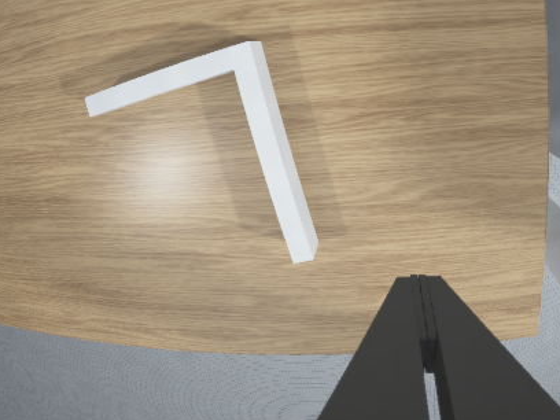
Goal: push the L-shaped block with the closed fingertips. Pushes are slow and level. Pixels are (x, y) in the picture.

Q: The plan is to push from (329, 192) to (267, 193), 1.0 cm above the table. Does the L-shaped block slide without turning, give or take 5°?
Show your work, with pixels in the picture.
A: In the picture, it goes mostly left.
The center of mass is at (223, 120).
The push's line passes below the center of mass.
Pushing left, below the center of mass, turns it clockwise.
Answer: No.
